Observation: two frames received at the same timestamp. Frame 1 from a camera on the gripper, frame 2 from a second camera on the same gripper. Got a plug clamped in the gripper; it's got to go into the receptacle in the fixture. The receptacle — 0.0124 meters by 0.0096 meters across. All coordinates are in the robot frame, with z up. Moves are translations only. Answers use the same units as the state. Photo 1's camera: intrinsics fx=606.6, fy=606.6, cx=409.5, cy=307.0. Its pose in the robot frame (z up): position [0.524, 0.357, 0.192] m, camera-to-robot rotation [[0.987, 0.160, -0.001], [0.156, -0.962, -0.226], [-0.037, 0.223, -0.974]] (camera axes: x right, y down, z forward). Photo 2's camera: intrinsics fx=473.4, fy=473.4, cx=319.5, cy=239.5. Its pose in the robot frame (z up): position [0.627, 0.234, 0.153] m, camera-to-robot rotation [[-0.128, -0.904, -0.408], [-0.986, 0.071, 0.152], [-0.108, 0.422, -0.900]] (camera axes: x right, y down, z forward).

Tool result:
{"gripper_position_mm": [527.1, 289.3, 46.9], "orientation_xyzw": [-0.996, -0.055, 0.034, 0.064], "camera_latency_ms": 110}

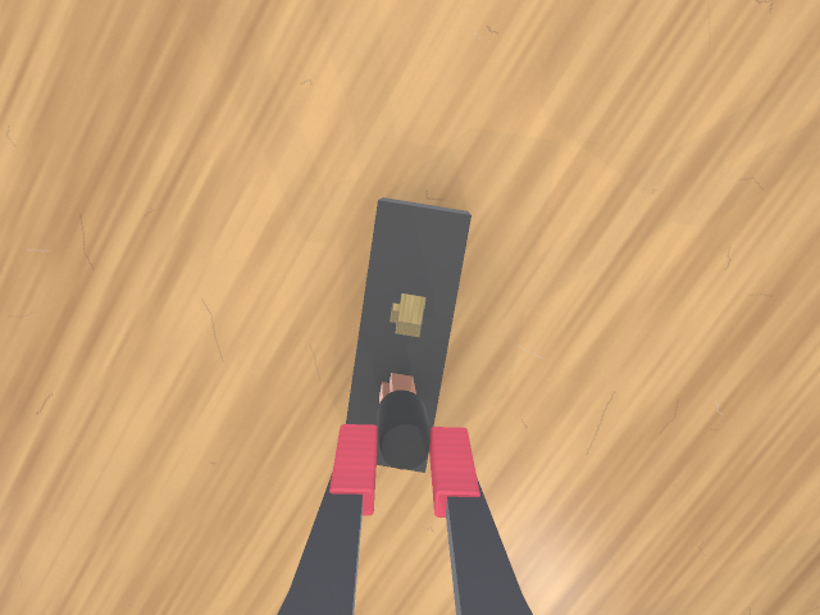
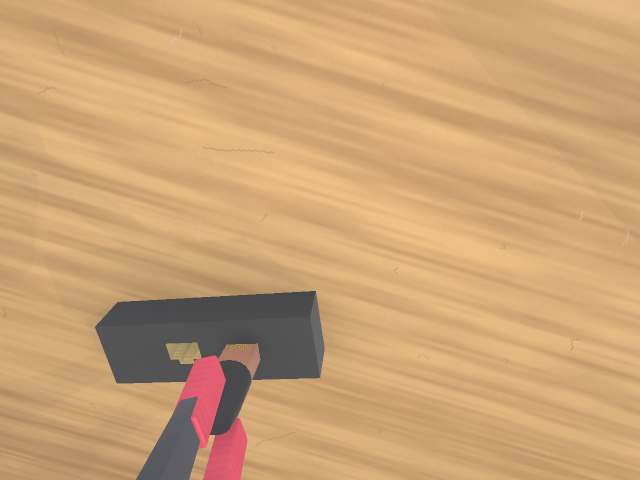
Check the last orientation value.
[-0.996, -0.055, 0.034, 0.064]
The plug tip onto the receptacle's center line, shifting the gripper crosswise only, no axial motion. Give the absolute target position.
[527.0, 313.0, 46.9]
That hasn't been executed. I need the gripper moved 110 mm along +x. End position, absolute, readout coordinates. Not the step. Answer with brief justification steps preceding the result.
Now at [527.1, 289.3, 46.9]
Move by [110.0, 0.0, 0.0]
x: 527.1 + 110.0 = 637.1
y: 289.3 + 0.0 = 289.3
z: 46.9 + 0.0 = 46.9
Answer: [637.1, 289.3, 46.9]
